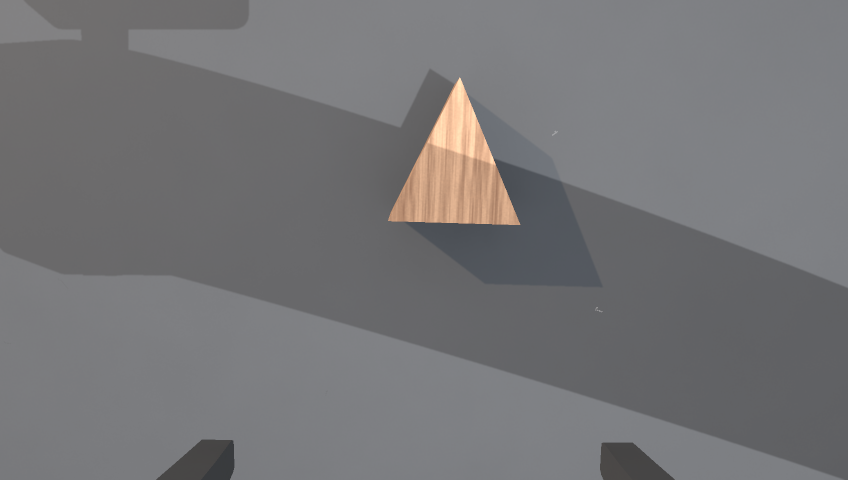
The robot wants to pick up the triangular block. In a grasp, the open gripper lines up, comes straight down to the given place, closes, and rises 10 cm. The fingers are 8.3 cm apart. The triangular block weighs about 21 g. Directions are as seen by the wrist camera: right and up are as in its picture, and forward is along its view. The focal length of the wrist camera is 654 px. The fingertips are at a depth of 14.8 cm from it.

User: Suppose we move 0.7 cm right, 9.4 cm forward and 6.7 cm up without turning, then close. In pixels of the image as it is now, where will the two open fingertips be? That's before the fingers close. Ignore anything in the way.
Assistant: (327, 188) and (550, 191)

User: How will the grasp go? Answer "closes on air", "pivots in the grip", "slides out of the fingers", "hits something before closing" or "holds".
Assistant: holds

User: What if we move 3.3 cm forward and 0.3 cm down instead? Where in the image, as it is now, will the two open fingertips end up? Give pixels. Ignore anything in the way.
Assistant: (268, 425) and (568, 427)
